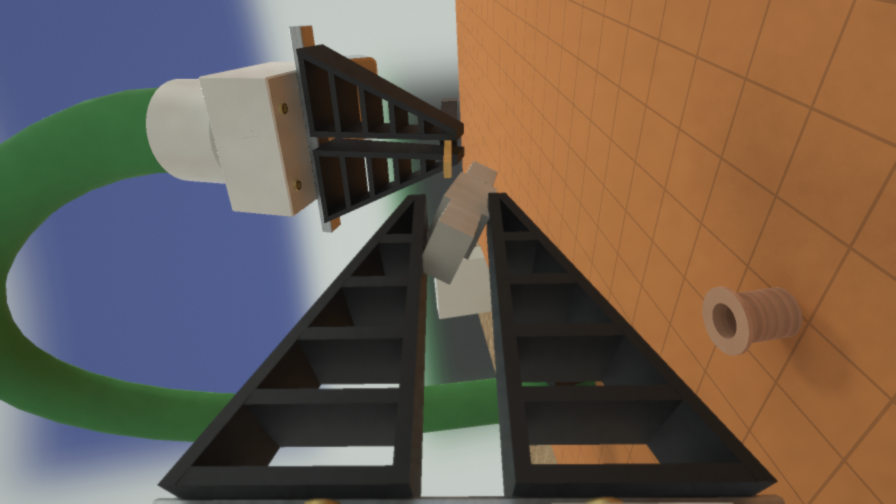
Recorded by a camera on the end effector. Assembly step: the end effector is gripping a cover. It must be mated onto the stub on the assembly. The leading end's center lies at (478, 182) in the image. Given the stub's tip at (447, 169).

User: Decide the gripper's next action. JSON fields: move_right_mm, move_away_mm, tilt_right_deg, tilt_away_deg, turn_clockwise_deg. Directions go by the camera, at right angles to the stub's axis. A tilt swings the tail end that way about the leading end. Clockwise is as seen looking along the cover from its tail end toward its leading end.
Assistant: {"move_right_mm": -10.3, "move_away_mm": 3.2, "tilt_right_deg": 10, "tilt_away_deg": 5, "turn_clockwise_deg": -25}
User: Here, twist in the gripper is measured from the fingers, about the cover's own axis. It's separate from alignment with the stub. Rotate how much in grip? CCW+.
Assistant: +25°
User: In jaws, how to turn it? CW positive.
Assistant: -25°
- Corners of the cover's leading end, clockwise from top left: (473, 160), (498, 171), (482, 204), (458, 192)
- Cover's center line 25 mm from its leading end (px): (466, 206)
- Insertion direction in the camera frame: [0.01, -0.47, 0.88]
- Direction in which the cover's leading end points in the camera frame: [0.19, -0.39, 0.90]
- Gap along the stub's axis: 24.1 mm
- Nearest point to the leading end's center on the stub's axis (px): (446, 193)
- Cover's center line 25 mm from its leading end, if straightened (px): (482, 213)
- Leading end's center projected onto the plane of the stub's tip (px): (474, 160)
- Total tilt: 11°
